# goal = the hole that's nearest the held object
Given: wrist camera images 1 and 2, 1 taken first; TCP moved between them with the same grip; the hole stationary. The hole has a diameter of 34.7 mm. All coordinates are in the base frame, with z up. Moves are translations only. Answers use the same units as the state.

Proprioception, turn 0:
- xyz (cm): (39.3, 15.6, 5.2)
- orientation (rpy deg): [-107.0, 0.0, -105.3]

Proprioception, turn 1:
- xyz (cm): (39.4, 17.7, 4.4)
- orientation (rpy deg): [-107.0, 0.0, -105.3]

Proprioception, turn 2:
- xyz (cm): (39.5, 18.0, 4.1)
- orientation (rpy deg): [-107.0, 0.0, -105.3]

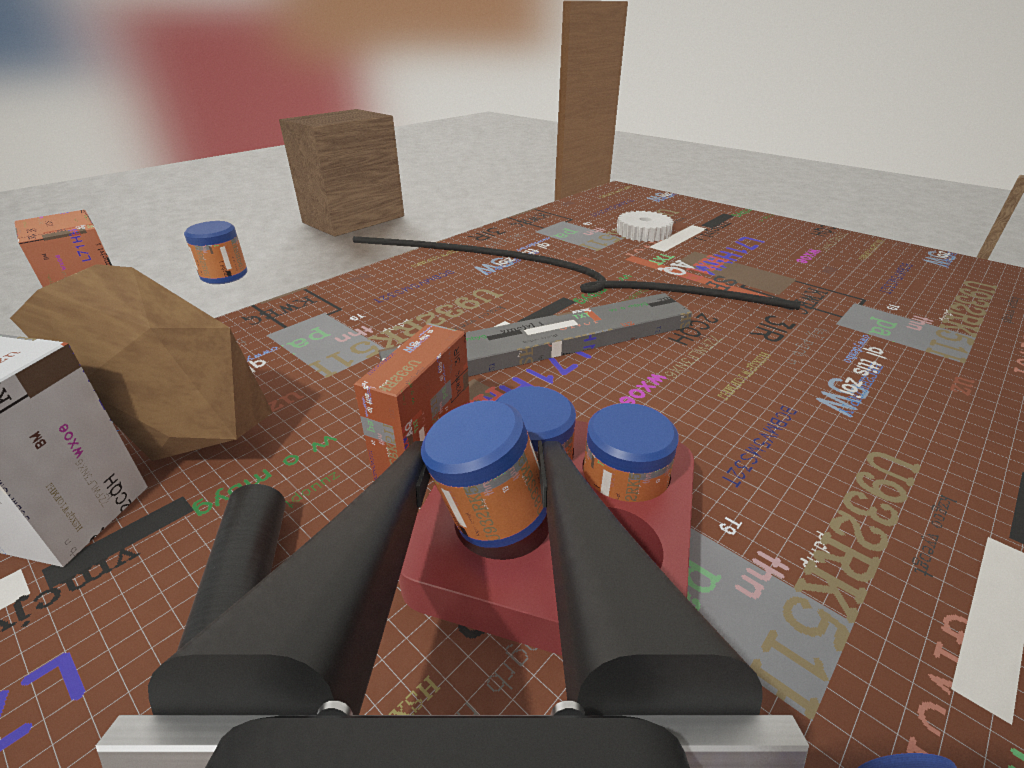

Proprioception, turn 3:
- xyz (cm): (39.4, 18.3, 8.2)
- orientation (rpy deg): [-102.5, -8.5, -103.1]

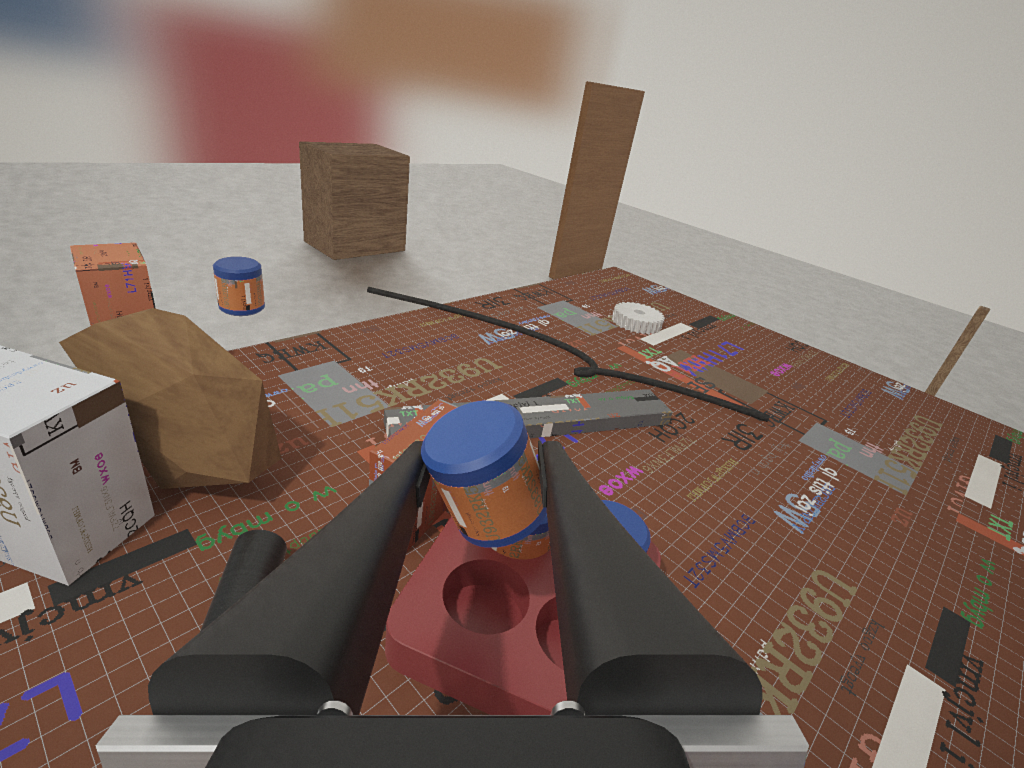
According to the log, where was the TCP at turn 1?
(39.4, 17.7, 4.4)

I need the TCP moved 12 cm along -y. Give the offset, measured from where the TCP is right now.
(0.0, -12.0, 0.0)
